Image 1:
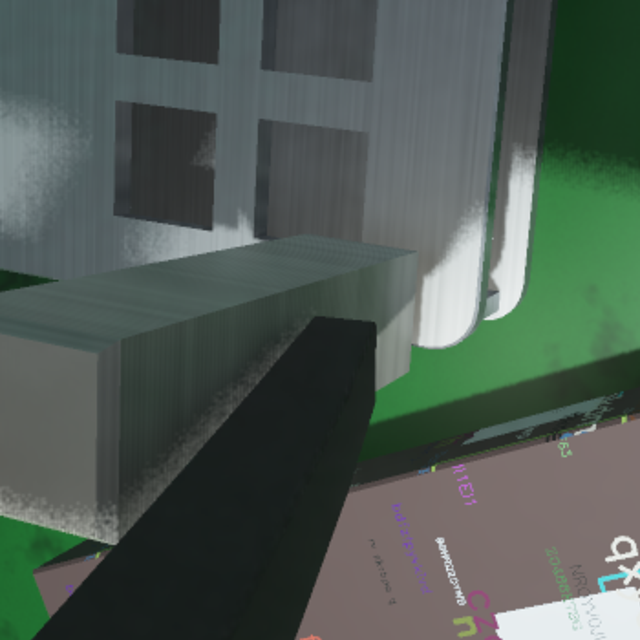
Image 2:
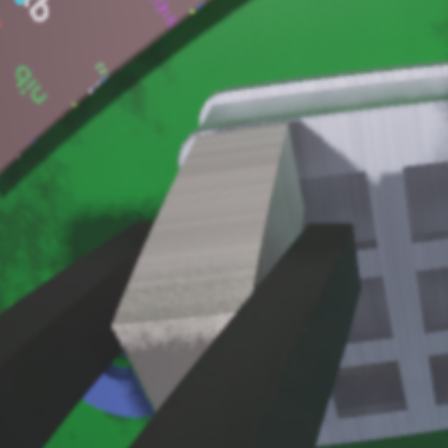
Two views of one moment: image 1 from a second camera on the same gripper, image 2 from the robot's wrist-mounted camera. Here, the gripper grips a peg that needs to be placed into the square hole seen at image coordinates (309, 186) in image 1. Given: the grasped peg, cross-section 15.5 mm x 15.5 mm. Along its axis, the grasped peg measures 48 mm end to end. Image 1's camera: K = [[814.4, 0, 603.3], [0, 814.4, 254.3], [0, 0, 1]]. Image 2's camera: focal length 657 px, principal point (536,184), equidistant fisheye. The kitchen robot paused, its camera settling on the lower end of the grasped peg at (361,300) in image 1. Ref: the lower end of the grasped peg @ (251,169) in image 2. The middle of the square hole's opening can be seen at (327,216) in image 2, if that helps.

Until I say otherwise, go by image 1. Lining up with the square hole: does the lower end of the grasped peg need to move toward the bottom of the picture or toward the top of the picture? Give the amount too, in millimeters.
up, 16 mm
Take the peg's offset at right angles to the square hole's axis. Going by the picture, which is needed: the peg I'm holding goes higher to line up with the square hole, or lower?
higher
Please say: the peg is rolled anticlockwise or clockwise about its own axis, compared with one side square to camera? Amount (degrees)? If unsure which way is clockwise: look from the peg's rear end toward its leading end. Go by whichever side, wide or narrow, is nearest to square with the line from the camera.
clockwise, 28°
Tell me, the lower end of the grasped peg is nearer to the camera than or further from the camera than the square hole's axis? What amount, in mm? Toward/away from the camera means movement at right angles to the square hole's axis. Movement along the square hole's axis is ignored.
nearer, 6 mm
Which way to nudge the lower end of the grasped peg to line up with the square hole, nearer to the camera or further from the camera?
further
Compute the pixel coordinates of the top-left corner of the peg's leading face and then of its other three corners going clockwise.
(317,241), (414,256), (406,360), (311,342)
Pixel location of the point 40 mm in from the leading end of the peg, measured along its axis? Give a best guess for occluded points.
(107,395)
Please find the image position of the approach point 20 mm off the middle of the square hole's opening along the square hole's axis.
(203,197)
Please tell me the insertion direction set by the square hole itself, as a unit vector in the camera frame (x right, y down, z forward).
[0.23, -0.14, 0.96]
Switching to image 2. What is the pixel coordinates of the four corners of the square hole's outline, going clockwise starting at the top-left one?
(275,182), (366,170), (378,248), (293,258)
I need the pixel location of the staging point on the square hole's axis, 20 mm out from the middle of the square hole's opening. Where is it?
(324,284)
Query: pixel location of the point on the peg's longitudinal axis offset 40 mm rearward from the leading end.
(209,331)
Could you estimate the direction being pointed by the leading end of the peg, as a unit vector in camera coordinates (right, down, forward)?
[-0.24, -0.48, 0.84]
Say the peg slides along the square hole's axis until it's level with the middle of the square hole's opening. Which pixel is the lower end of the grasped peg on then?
(254,158)
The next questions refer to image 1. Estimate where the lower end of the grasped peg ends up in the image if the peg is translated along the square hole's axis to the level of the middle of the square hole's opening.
(376,295)
